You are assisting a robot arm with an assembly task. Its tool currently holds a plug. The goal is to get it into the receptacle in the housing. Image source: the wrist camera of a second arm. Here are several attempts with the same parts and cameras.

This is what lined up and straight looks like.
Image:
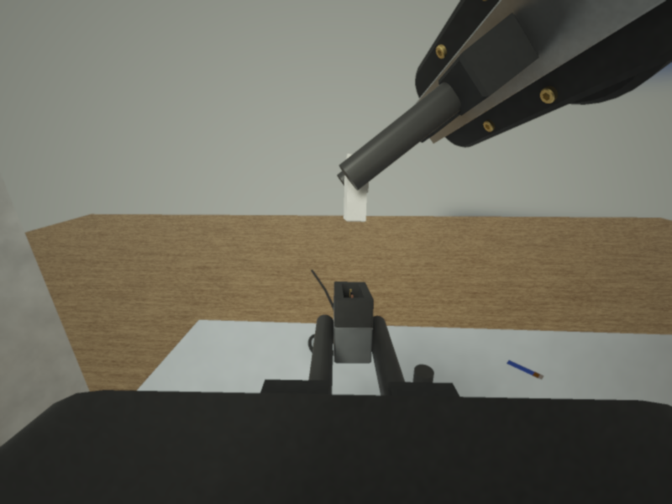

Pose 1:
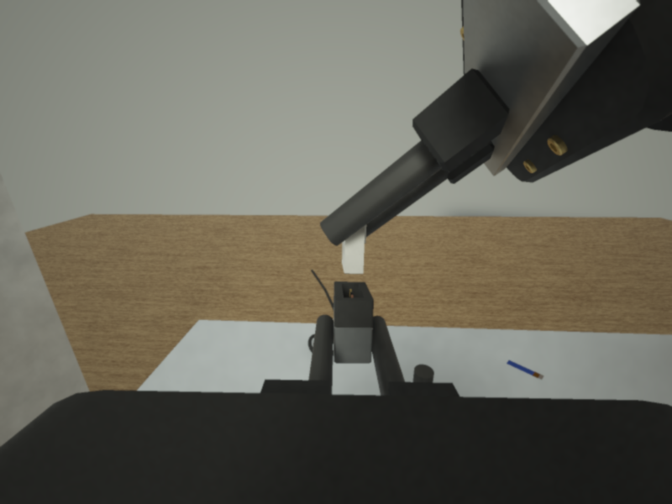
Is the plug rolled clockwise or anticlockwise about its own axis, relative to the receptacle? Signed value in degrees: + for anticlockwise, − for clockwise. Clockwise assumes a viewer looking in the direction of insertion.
0

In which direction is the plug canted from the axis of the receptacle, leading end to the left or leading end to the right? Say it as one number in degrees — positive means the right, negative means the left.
0

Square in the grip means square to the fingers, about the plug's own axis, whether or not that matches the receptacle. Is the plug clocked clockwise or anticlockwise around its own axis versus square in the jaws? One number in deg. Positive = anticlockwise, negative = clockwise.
25
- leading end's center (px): [351, 268]
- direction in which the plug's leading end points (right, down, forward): [-0.02, 0.99, 0.15]

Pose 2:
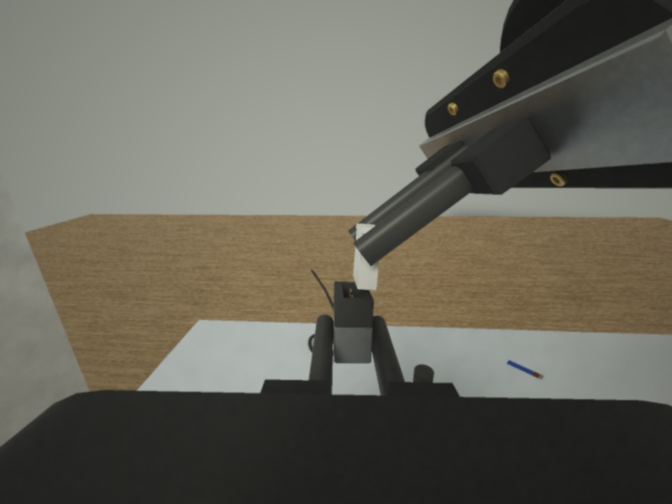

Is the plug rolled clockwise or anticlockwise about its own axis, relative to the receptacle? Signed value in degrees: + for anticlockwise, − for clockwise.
0

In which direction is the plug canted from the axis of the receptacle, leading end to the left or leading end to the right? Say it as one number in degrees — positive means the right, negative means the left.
-3

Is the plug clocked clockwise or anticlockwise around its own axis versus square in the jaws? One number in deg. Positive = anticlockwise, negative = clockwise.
0
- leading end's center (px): [363, 282]
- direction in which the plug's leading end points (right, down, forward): [-0.07, 0.98, 0.16]

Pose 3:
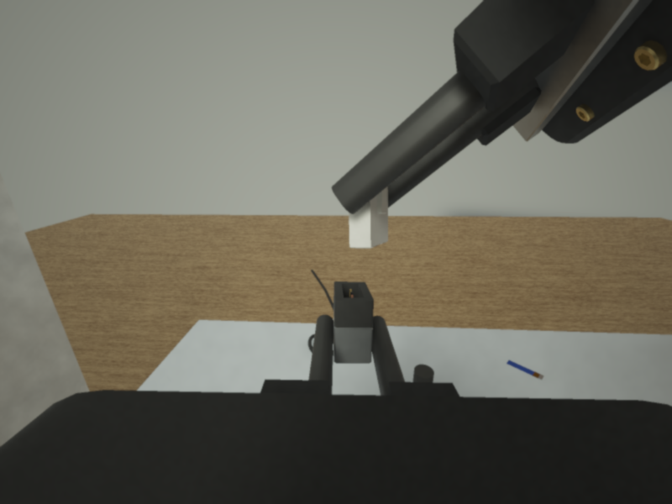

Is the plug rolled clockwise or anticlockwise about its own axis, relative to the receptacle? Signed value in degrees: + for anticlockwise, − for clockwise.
-26

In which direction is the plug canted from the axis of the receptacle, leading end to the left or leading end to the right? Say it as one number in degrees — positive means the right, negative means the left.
3

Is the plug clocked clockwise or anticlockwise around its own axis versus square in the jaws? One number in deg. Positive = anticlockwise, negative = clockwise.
0
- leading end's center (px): [370, 244]
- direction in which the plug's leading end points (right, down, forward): [0.03, 0.99, 0.14]

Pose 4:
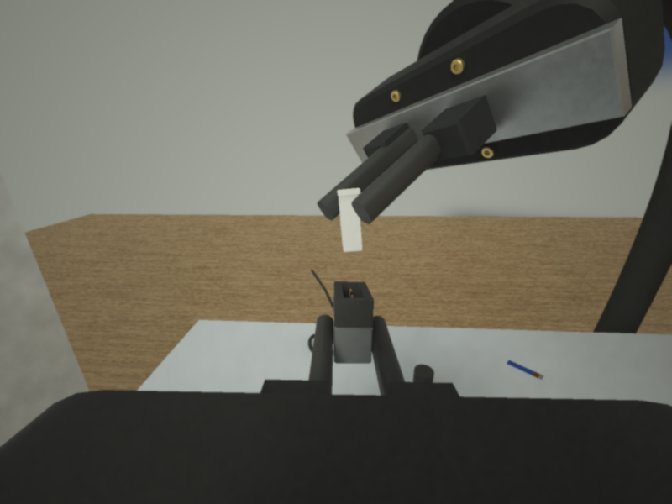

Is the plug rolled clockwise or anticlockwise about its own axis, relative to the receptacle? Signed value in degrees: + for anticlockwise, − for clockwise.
-1

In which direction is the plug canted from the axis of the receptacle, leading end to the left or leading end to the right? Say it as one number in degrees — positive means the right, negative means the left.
6

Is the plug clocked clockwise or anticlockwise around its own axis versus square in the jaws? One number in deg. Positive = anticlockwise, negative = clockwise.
-29
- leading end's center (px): [351, 247]
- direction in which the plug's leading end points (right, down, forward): [0.09, 0.98, 0.19]

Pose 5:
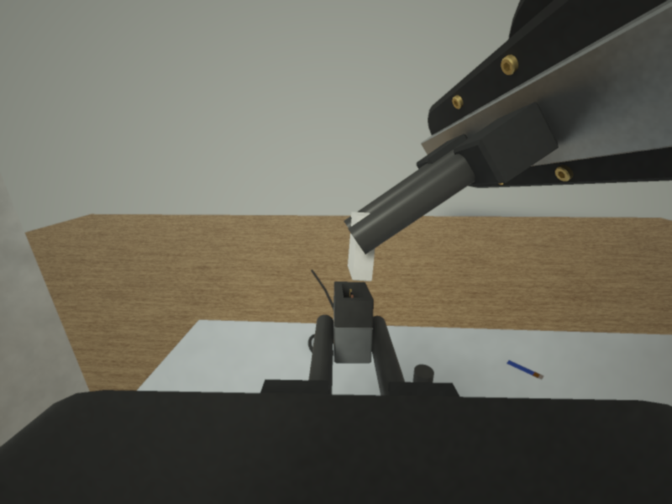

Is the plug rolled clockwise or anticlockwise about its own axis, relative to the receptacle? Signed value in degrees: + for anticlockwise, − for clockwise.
1

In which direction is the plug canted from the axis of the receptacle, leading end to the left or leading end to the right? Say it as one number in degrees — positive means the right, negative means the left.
-3

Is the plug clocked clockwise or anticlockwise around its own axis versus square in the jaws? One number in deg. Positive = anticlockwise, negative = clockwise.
1
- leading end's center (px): [358, 273]
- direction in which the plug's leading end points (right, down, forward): [-0.07, 0.98, 0.20]

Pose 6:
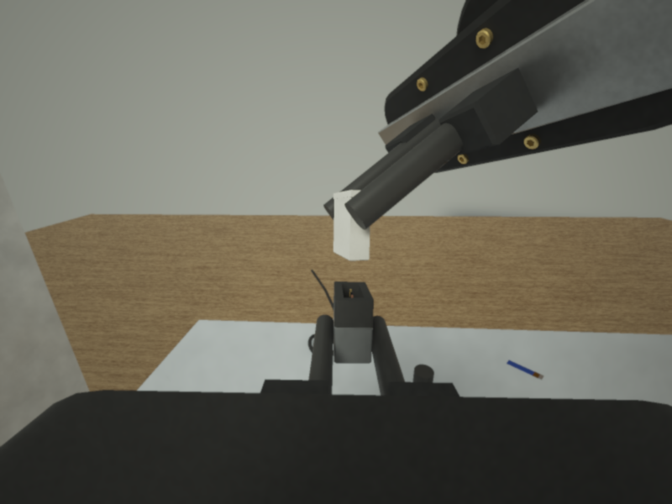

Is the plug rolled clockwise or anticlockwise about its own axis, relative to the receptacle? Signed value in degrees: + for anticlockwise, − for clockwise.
14

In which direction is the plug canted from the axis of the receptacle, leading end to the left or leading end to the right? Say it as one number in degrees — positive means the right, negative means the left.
0

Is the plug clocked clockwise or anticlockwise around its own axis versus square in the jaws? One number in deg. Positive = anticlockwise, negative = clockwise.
0
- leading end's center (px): [349, 256]
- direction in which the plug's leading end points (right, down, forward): [-0.02, 0.99, 0.14]
